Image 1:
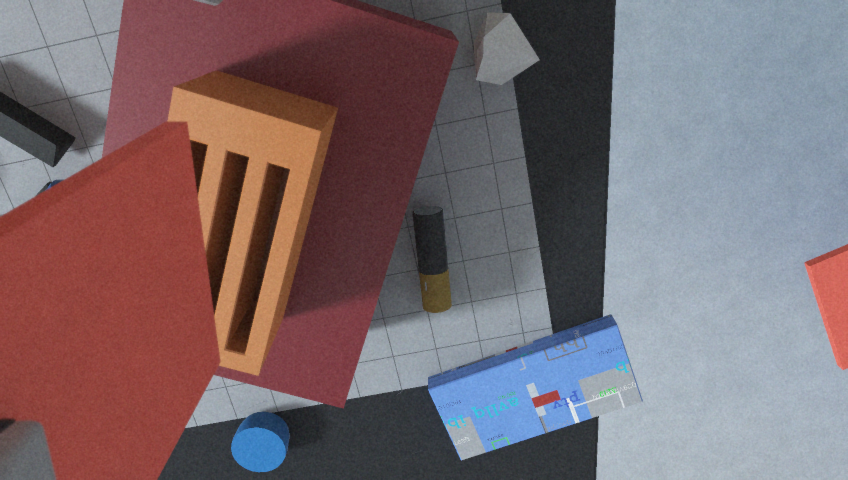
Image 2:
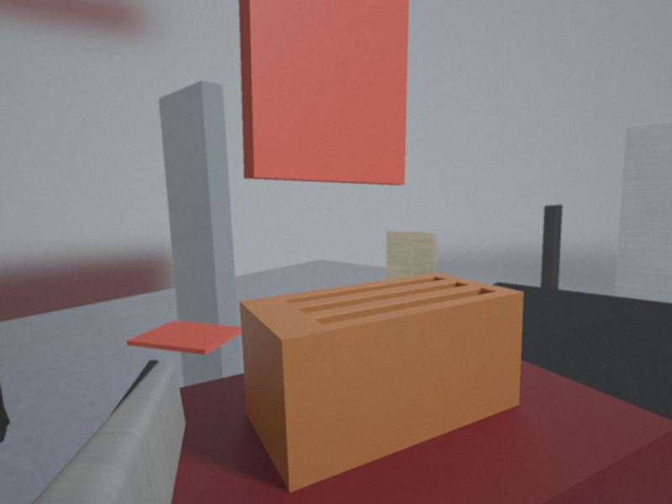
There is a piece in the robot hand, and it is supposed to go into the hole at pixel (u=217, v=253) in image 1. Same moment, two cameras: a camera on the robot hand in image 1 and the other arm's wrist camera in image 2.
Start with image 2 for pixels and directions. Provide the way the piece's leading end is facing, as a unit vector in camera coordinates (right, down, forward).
[0.00, 0.99, 0.13]

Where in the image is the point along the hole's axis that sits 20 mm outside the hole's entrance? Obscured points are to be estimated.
[389, 237]

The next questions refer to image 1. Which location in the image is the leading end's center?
[195, 250]

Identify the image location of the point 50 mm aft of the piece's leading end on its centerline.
[102, 361]

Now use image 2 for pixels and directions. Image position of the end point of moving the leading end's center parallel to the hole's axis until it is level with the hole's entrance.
[340, 301]

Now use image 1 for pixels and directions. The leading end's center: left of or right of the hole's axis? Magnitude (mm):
right, 7.9 mm

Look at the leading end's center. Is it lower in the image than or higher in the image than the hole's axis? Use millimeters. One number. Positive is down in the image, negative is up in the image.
-16.4

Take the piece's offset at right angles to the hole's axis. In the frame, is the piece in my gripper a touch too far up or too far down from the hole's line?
up

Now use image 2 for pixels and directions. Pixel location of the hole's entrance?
[390, 295]

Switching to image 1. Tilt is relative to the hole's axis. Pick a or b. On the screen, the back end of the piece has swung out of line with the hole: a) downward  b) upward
a

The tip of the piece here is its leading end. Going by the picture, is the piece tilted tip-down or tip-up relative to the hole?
tip-up

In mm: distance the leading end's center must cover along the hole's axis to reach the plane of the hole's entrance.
38.8 mm

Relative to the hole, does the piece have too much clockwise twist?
No.

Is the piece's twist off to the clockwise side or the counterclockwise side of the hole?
counterclockwise

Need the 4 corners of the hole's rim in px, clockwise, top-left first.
[227, 151], [248, 157], [207, 344], [188, 339]

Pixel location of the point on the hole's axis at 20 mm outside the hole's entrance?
[196, 279]

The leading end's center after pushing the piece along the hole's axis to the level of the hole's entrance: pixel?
[236, 203]

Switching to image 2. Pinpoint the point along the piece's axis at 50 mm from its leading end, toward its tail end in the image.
[337, 14]

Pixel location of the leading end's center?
[337, 182]

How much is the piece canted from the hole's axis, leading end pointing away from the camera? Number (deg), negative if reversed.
-1
